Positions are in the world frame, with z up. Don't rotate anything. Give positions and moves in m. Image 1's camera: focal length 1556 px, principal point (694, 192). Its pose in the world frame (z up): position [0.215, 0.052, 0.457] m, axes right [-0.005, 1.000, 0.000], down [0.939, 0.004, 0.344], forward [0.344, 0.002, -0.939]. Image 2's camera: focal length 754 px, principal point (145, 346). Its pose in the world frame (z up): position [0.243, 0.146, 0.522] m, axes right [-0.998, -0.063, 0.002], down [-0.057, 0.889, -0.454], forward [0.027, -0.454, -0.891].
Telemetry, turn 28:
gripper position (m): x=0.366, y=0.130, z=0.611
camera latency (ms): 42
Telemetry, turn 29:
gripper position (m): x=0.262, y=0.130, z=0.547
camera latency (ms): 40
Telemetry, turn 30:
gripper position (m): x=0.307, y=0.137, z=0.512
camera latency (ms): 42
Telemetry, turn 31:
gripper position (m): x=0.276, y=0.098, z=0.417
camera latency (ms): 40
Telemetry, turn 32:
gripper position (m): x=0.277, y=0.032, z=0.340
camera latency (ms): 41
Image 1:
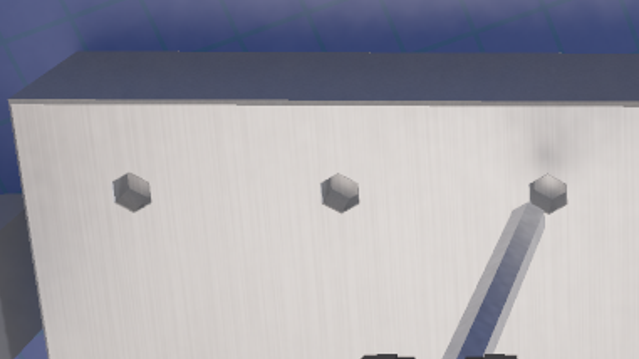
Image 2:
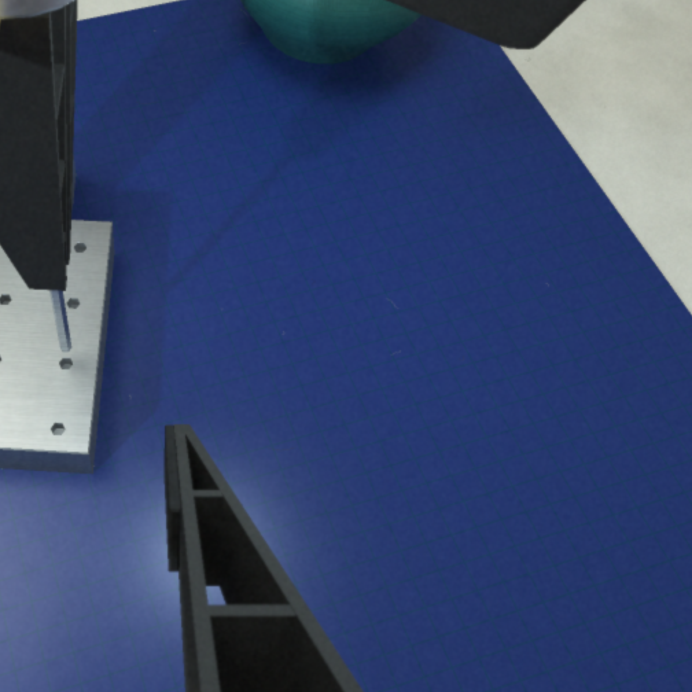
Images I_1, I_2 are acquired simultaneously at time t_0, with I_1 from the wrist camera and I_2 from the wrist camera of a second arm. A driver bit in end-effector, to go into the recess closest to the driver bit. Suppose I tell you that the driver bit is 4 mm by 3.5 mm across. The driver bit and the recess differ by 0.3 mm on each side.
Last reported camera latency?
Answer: 41 ms

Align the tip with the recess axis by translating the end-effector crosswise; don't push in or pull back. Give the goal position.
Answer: x=0.278, y=0.033, z=0.340

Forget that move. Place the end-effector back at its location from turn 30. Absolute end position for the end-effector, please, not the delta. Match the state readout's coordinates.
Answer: x=0.307, y=0.137, z=0.512
